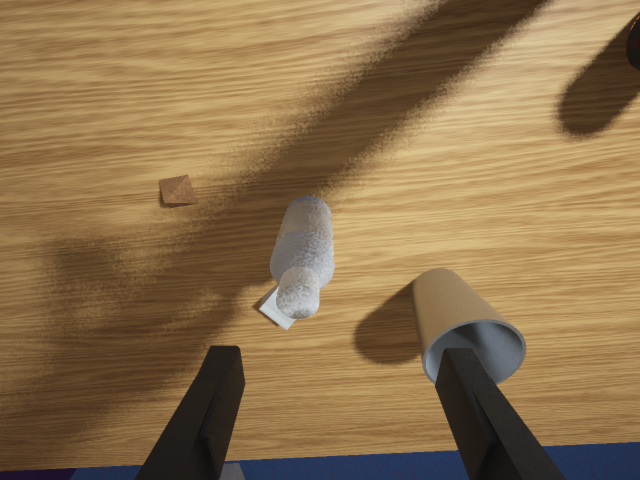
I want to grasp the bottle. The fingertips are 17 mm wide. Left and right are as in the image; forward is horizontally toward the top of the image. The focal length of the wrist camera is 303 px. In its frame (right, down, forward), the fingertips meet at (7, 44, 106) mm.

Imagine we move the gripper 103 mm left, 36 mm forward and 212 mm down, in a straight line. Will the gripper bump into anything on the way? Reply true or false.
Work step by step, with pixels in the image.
Path of the gripper's tip: (340, 366) to (220, 150)
Height above the table: 226 mm to 14 mm
Nothing is in the way.
Answer: false
